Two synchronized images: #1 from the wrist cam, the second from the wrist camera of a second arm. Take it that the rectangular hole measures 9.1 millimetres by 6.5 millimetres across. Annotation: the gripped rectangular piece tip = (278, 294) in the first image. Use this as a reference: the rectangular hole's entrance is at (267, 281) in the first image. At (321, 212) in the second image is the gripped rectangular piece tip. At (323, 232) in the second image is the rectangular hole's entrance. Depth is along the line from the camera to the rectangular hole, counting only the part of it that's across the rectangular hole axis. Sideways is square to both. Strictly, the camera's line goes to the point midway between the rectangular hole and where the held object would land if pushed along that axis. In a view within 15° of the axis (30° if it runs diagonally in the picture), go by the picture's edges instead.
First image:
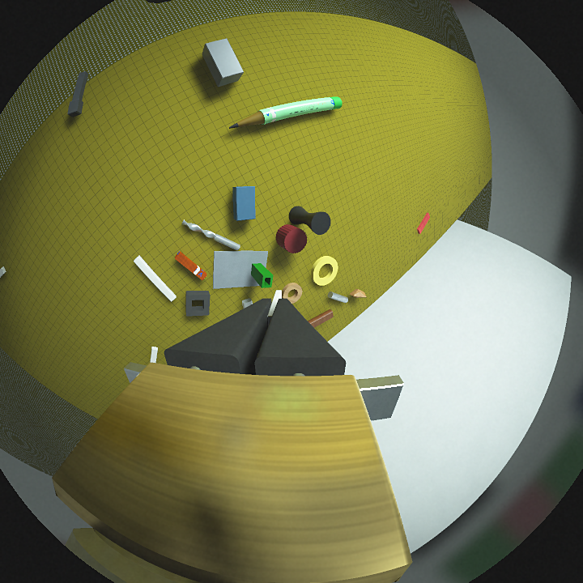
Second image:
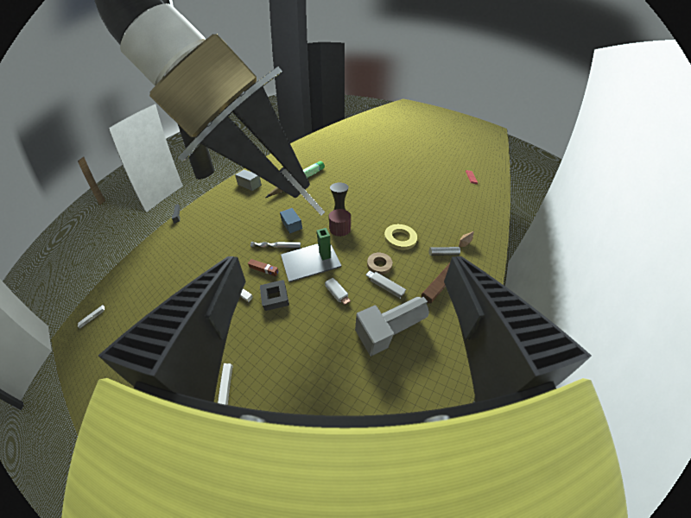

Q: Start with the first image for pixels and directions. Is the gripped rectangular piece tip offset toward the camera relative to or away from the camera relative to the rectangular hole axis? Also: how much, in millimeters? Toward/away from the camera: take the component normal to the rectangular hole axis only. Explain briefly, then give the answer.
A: The first image: tip at (278, 294), rectangular hole at (267, 281)
The second image: tip at (321, 212), rectangular hole at (323, 232)
Let g be the gap along the axis, d the offset away from the first image's camera, and s the offset to the right in the first image
s ≈ 0.0 mm
In the first image it looks 15.7 mm out along the axis: 0.56 g + 0.83 d = 15.7
In the second image it looks 20.5 mm out along the axis: 0.75 g - 0.34 d + 0.57 s = 20.5
Solving: g = 27.5 mm, d = 0.4 mm
Final answer: away, 0.4 mm

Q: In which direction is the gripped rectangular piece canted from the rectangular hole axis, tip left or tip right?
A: right

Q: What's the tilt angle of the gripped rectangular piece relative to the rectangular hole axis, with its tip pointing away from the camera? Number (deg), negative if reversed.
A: 29

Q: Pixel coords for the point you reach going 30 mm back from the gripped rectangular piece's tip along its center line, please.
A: (275, 305)

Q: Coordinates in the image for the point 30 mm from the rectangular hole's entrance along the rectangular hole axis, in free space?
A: (279, 295)

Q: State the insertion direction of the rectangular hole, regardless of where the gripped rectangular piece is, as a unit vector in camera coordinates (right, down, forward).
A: [-0.47, -0.45, 0.76]

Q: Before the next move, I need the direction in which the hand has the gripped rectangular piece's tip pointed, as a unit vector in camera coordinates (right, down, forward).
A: [0.02, -0.27, 0.96]

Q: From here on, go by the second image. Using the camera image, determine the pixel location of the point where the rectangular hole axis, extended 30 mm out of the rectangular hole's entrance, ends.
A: (321, 210)

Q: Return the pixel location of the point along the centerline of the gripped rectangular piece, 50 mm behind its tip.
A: (290, 178)

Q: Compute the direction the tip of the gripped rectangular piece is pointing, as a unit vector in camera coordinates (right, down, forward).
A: [0.53, 0.54, 0.66]

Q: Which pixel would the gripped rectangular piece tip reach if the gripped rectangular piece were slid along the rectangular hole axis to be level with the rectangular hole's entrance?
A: (323, 232)

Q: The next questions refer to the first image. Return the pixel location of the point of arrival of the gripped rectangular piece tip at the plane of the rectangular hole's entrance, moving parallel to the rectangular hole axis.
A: (267, 281)
